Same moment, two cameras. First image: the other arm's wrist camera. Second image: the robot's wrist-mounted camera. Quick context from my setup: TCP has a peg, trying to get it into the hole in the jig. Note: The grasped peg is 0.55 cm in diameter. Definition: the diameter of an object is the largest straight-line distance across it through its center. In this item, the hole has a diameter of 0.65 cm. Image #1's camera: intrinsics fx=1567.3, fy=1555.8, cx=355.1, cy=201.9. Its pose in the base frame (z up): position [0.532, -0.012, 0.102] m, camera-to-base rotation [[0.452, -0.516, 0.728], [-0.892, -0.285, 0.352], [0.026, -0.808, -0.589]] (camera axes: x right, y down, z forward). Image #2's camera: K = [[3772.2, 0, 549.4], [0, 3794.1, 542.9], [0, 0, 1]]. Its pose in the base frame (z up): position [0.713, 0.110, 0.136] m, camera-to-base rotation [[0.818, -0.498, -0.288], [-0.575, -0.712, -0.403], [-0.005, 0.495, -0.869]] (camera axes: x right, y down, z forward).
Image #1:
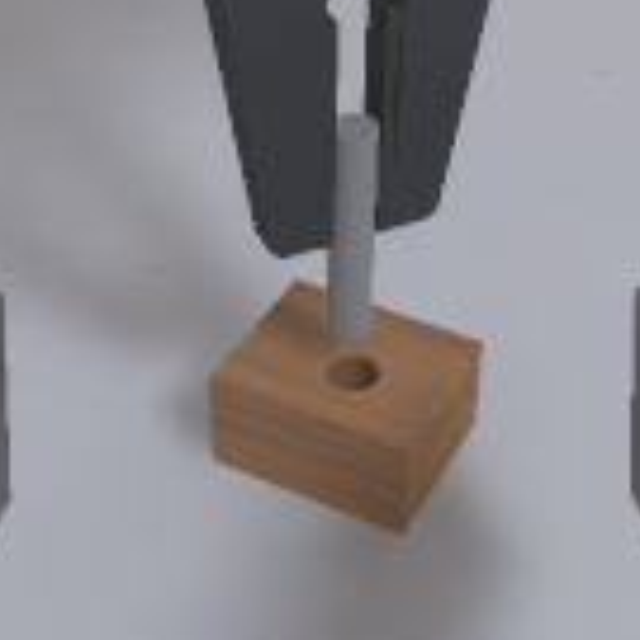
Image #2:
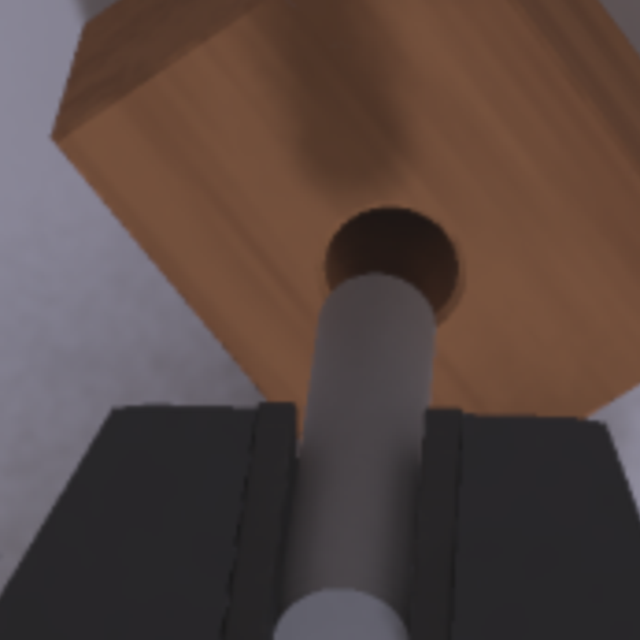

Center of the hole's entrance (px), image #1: (351, 370)
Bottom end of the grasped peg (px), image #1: (348, 323)
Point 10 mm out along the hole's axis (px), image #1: (354, 308)
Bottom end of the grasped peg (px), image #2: (376, 327)
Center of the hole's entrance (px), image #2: (391, 271)
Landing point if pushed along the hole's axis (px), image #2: (383, 260)
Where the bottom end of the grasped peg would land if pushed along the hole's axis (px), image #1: (347, 368)
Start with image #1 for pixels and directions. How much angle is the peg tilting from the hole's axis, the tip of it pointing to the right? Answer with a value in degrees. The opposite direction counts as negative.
0
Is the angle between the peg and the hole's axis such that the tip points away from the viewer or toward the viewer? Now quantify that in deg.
0 deg
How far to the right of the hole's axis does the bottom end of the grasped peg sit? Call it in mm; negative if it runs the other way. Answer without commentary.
-1
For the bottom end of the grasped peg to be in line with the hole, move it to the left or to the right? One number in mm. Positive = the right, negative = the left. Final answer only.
1
